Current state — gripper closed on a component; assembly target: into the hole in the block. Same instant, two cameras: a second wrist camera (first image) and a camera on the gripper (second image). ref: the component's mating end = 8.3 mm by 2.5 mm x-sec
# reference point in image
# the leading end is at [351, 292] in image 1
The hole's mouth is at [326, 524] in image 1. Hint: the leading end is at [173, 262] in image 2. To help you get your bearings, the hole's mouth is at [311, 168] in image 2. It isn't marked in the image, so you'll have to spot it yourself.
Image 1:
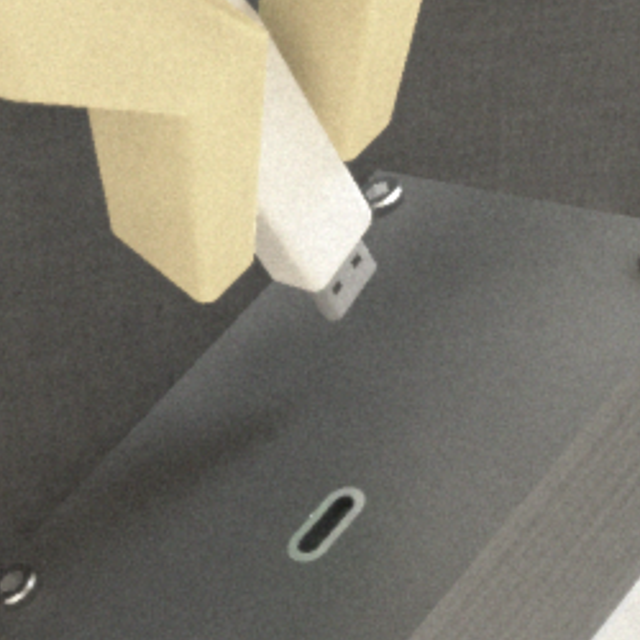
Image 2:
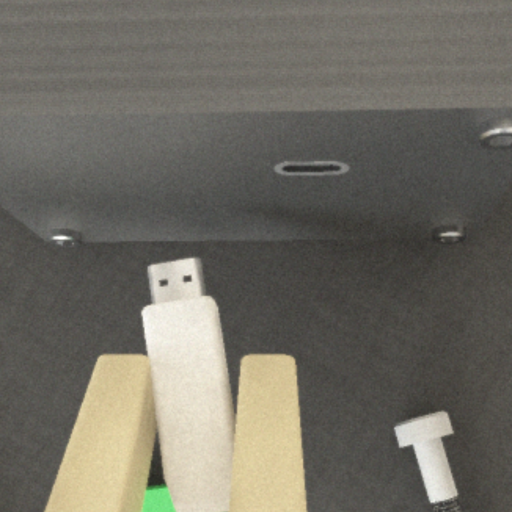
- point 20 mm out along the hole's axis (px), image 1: [255, 388]
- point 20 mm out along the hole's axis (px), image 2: [311, 304]
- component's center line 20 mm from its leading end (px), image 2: [192, 389]
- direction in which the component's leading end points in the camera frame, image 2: [-0.17, -0.96, 0.21]
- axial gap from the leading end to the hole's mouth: 11 mm
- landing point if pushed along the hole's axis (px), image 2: [176, 193]
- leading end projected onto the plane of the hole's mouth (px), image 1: [382, 368]

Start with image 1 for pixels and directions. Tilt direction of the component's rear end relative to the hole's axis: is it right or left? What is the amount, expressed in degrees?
left, 8°

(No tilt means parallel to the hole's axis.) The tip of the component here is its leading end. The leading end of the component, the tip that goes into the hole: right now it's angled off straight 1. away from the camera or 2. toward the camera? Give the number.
1

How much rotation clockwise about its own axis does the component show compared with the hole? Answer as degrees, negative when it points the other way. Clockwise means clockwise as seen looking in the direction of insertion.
1

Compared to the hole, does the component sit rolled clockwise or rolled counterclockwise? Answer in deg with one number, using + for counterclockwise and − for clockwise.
-1

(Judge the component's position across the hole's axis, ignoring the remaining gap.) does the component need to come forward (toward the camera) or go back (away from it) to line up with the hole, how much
forward, 19 mm

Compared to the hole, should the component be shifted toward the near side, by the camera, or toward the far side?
Toward the near side, 19 mm.

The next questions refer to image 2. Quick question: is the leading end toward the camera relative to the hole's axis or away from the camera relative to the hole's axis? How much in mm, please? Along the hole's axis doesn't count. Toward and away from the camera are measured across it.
away, 12 mm

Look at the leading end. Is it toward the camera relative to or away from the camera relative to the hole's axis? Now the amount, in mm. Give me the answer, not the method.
away, 12 mm
